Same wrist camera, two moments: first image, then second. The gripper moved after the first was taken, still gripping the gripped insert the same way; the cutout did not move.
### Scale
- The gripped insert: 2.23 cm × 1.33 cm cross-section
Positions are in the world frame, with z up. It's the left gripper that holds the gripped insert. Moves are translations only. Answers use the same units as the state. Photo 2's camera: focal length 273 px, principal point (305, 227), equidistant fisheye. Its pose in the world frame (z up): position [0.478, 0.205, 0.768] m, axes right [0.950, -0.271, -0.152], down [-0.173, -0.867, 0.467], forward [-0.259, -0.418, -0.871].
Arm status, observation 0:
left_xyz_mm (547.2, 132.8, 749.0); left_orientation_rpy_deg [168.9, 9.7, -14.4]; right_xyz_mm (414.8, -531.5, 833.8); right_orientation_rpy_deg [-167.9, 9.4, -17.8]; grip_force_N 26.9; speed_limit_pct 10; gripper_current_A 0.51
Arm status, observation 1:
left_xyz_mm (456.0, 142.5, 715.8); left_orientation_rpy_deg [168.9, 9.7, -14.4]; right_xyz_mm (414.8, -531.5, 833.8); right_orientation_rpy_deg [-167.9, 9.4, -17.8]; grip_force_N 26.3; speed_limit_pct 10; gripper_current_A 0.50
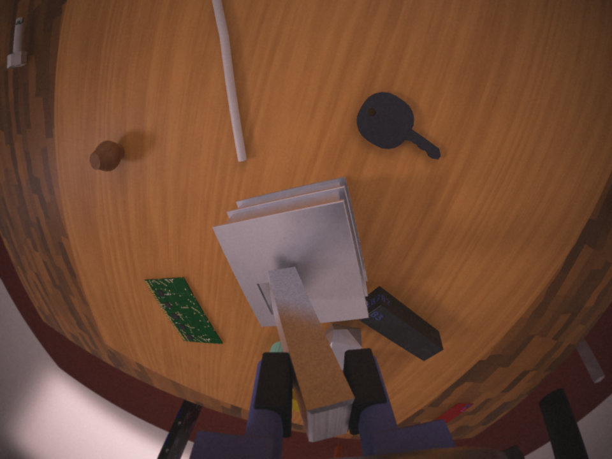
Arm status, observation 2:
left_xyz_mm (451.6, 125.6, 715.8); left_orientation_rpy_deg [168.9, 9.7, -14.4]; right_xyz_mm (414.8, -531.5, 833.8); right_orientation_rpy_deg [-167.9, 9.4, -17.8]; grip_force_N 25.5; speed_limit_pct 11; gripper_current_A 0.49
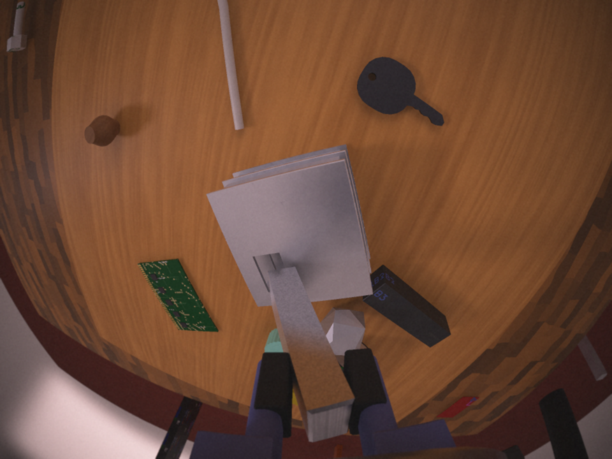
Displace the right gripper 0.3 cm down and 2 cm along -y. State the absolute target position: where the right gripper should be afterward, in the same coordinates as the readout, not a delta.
(414.8, -551.5, 830.8)
